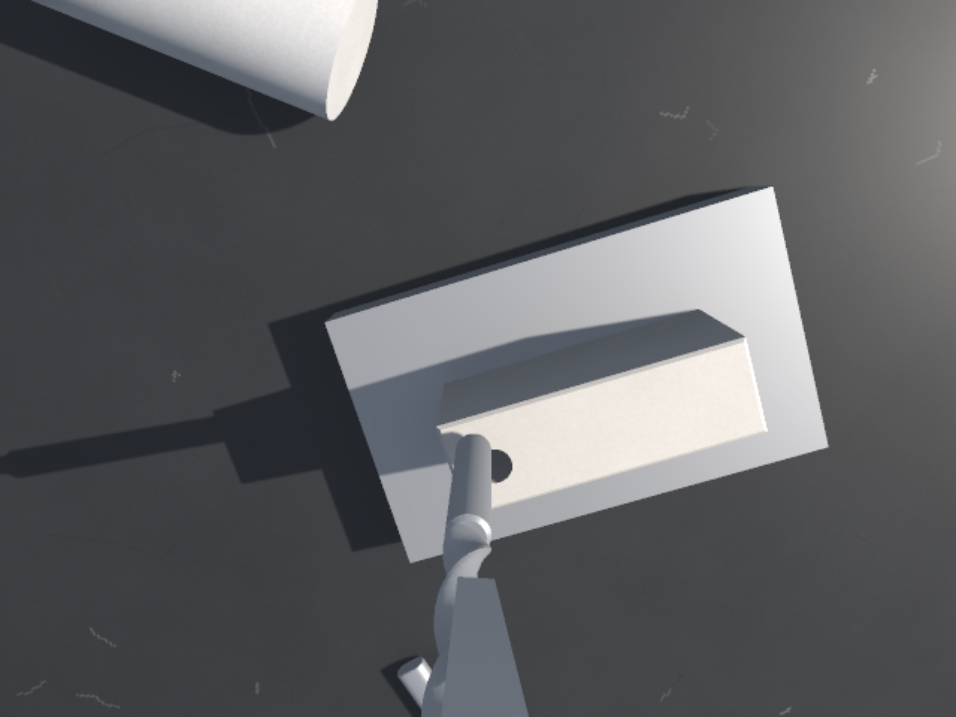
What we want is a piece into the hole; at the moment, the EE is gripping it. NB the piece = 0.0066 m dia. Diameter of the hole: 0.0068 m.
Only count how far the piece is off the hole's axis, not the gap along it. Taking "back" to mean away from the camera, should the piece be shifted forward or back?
back
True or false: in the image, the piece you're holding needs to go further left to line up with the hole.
False
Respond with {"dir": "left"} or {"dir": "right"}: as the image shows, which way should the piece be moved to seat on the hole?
{"dir": "right"}
